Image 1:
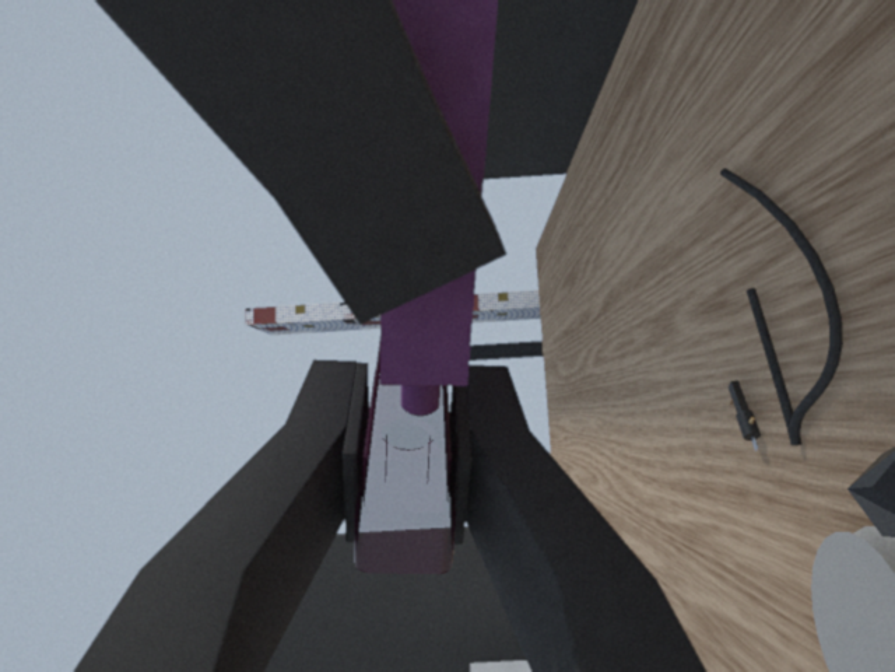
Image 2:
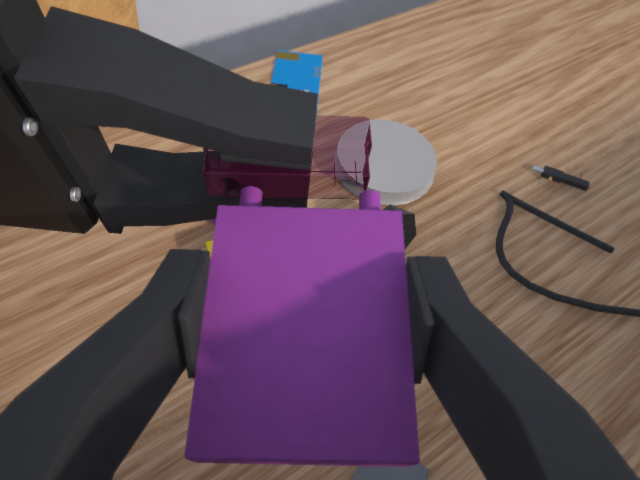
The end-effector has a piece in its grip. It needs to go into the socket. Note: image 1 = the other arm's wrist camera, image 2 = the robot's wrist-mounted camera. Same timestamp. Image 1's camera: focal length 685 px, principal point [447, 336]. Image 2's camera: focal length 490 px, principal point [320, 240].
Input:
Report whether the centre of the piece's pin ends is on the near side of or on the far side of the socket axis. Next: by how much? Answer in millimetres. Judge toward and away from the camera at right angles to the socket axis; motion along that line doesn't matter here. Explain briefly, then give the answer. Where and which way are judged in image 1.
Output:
Image 1: tip at [416, 353], socket at [410, 377]
Image 2: tip at [310, 192], socket at [287, 187]
Let g be the gap along the axis, d the offset away from image 1's camera, and s the offset to the right in image 1
s ≈ 1.0 mm
In image 1 it looks 4.7 mm out along the axis: 0.87 g + 0.49 d = 4.7
In image 2 it looks 7.3 mm across the axis (right is positive): 1.0 d - 0.01 s = 7.3
Solving: g = 1.3 mm, d = 7.3 mm
Answer: 7.3 mm to the far side
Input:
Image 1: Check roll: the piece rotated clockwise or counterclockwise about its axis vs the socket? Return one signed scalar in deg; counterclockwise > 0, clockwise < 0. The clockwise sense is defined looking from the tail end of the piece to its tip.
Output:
2
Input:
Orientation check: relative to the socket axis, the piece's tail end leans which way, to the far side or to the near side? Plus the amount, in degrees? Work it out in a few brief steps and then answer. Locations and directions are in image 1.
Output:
Tip at [416, 353]
50 mm back along its center line: [427, 81]
If it were straight, that would be at [427, 80]
The difference has a component of 1.4 px to the near side
At about 0.64 px/mm, that's 1.4 / 0.64 = 2.2 mm
Its tail end leans asin(2.2 / 50) = 3° that way, so its tip points to the far side
Answer: 3° to the near side
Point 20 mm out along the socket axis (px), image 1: [414, 276]
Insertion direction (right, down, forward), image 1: [-0.05, 0.90, 0.44]
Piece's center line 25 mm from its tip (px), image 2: [308, 265]
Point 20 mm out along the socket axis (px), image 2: [287, 244]
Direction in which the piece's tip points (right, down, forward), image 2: [0.02, -0.88, 0.47]
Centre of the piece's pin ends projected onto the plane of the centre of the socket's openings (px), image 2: [310, 189]
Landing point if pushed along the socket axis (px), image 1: [416, 358]
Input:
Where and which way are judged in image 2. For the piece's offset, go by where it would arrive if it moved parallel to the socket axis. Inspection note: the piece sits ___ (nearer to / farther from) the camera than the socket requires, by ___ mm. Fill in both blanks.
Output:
Farther from, 1.3 mm
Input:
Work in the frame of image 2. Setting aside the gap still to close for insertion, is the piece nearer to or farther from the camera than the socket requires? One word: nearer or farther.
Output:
farther
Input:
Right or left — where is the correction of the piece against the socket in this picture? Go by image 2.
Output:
Left
